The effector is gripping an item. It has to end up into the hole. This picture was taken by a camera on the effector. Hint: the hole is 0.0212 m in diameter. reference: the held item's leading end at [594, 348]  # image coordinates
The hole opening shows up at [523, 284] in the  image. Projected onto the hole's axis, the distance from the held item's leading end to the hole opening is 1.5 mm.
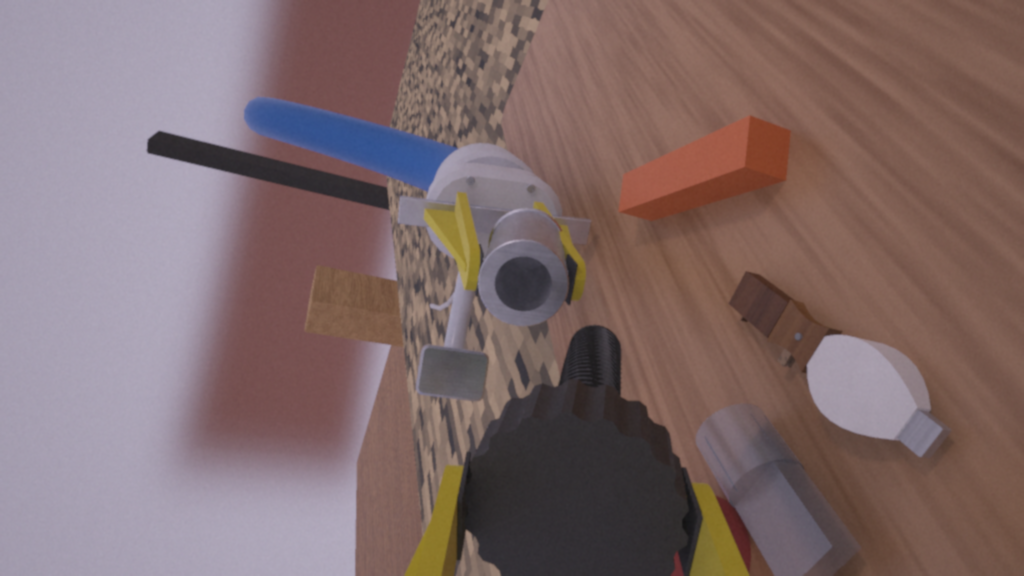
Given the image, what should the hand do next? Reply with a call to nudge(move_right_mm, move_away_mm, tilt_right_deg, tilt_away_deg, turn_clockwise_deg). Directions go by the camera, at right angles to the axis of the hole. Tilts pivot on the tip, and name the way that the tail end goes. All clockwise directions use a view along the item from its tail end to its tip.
nudge(-24.3, -27.2, 8, 3, 0)

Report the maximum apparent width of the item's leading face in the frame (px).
49 px

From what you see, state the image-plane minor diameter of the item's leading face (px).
45 px

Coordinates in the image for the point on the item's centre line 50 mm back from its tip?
[586, 409]

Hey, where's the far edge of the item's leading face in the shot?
[596, 370]

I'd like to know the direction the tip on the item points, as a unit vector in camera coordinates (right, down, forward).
[0.19, -0.25, 0.95]

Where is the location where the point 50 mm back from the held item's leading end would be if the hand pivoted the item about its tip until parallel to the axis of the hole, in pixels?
[610, 416]

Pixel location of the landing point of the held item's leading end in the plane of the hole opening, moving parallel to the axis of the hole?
[594, 346]
